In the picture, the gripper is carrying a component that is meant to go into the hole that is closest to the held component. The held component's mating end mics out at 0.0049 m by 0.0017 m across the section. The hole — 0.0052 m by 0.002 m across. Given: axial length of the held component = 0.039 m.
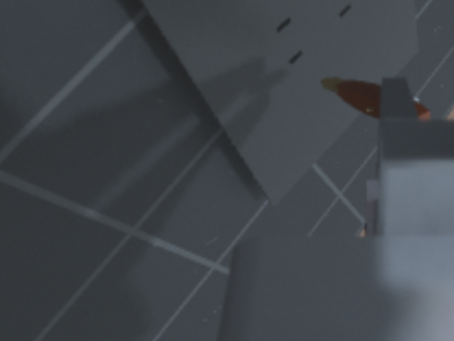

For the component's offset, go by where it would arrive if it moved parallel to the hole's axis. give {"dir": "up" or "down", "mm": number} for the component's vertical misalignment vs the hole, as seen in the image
{"dir": "down", "mm": 1.1}
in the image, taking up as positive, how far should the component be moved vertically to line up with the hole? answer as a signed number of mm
+1.1 mm
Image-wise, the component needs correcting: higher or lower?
Higher
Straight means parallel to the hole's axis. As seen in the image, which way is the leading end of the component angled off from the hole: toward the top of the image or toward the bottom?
bottom
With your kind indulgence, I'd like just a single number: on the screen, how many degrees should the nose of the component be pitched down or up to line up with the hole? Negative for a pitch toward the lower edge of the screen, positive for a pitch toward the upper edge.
+7°
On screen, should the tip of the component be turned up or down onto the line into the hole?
up
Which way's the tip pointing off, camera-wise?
Away from the camera.
